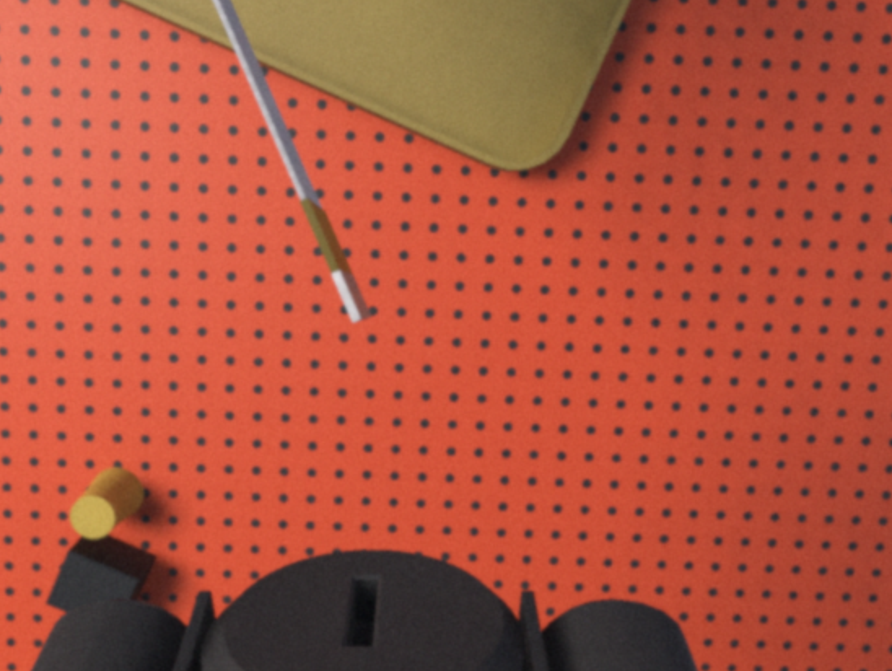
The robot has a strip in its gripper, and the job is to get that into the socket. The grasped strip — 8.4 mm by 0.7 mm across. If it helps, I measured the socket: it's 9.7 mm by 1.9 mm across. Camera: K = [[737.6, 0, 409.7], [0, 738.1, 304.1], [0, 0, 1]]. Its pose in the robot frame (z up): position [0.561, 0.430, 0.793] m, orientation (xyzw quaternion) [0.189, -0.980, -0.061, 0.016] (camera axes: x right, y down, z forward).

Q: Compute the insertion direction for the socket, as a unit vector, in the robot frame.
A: [-0.37, 0.93, -0.01]
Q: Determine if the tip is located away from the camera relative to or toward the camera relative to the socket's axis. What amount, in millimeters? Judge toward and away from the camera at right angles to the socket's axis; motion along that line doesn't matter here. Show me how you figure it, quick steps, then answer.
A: Tip at [363, 319], socket at [363, 607]
Gap along the axis ≈ 22.2 mm
Pushed straight in, it lands at [365, 578]
Its miss has a component of 28.8 px away from the camera
Scale that way ≈ 6.36 px/mm
Offset = 28.8 / 6.36 = 4.5 mm
Answer: Away, 4.5 mm
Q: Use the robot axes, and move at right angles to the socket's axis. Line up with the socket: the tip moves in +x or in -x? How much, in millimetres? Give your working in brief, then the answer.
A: Move right ≈ -0.2 mm, along [-0.93, -0.37, -0.06]
Move away from the camera ≈ -4.5 mm, along [0.06, 0.01, -1.00]
x: -0.2 × -0.93 + -4.5 × 0.06 = -0.1 mm
Answer: -x, 0.1 mm
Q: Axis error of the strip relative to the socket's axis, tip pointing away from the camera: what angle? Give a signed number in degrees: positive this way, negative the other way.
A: -10
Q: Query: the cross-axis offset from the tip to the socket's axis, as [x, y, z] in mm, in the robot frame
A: [-0.1, 0.0, 4.5]
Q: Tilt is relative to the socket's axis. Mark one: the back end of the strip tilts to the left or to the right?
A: left
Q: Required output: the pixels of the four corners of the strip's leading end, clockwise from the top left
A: [352, 322], [360, 319], [371, 316], [364, 320]
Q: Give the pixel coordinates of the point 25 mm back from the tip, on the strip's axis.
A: [239, 38]
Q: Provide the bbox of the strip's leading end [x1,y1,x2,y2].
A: [352, 316, 371, 322]
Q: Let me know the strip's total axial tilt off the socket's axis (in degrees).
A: 25 degrees
